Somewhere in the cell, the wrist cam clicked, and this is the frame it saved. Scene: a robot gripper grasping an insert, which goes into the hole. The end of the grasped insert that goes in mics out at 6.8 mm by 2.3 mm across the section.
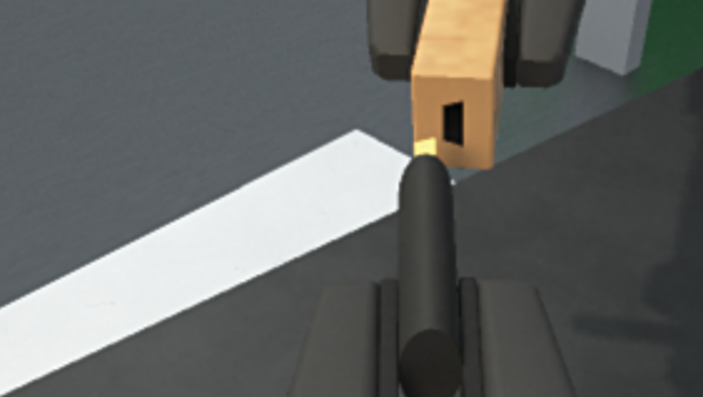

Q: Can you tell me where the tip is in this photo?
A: [424, 158]
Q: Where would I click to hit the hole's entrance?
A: [452, 123]
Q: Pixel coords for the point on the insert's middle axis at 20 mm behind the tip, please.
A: [427, 290]
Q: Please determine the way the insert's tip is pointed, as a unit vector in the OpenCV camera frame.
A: [-0.02, -0.75, 0.67]
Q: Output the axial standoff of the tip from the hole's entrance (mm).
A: 10.7
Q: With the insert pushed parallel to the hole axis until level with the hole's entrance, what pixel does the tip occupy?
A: [435, 104]
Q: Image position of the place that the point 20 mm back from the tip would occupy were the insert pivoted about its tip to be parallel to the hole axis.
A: [399, 279]
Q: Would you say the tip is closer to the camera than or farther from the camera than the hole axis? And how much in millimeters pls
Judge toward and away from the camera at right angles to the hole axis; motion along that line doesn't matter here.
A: 2.4 mm closer
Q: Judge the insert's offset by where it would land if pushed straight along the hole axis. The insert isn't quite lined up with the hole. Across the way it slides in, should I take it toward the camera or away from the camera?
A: away
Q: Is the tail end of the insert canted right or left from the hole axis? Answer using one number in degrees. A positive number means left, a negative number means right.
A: -9
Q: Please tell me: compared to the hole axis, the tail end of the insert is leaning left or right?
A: right
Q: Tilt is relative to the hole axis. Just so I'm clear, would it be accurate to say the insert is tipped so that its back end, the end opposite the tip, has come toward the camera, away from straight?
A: No
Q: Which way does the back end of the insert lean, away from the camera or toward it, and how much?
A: Away from the camera, 3 degrees.
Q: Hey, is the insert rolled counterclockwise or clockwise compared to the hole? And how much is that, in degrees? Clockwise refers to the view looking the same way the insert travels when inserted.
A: 2° clockwise
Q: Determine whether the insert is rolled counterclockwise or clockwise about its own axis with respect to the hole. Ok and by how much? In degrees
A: 2° clockwise
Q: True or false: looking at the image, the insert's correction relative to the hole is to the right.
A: True
